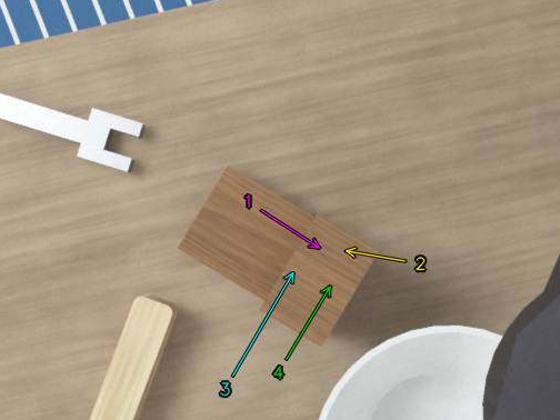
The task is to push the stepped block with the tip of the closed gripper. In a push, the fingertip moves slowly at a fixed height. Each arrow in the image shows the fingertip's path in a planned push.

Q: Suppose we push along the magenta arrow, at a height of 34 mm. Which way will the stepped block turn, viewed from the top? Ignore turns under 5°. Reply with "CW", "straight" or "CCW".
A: CW
